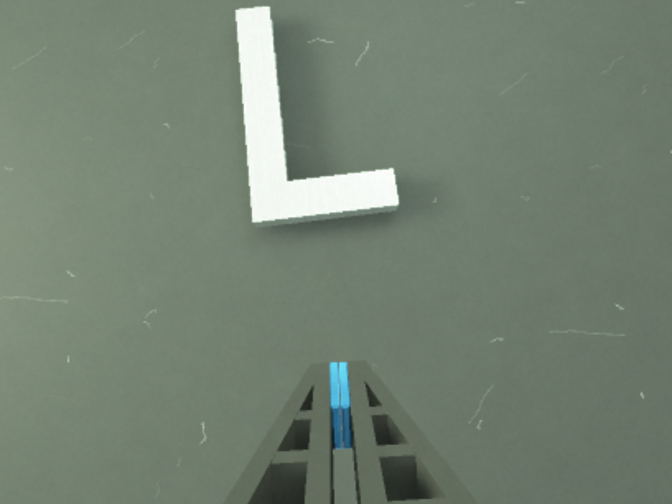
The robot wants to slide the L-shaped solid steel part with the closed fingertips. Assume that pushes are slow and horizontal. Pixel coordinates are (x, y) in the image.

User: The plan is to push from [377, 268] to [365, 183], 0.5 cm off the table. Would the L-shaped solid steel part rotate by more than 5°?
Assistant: Yes.
